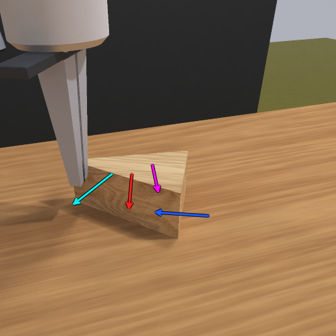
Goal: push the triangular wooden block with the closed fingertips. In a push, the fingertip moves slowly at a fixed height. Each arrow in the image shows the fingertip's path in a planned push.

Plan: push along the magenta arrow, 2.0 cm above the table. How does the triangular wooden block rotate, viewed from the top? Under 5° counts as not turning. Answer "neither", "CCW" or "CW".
CW
